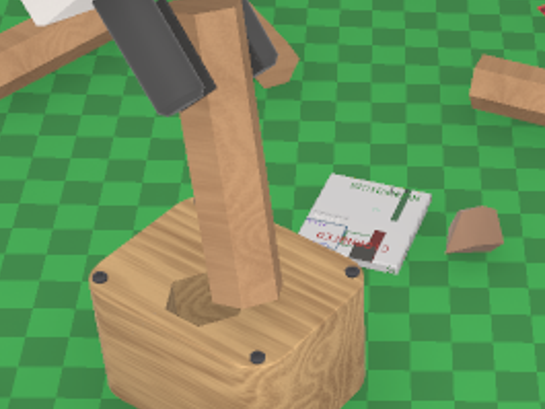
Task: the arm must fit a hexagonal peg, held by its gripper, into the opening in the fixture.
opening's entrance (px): (205, 298)
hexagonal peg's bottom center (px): (248, 293)
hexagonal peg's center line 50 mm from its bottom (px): (219, 115)
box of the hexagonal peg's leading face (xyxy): [213, 278, 282, 308]
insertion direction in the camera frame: [-0.07, 0.68, 0.73]
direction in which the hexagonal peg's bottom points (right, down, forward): [0.05, 0.86, 0.51]
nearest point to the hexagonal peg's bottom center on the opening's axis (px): (202, 271)
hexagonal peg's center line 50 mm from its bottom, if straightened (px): (235, 141)
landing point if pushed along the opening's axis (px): (250, 319)
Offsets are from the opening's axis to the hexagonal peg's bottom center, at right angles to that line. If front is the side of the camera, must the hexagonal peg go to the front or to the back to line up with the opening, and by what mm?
To the back, 11 mm.
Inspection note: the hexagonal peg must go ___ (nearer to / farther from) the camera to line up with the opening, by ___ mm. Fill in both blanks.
Farther from, 11 mm
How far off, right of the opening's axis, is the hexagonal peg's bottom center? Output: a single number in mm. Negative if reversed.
12
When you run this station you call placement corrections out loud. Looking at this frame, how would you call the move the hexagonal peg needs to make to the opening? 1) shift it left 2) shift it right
1
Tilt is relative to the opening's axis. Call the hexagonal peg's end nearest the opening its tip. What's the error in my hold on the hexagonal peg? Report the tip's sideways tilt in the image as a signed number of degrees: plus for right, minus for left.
3°
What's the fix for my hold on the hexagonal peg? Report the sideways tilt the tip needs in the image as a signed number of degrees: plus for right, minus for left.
-3°
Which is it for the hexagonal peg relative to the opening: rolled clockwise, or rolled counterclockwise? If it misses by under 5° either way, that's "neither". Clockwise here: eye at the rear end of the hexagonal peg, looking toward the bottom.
neither
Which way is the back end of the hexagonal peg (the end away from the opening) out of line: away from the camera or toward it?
Away from the camera
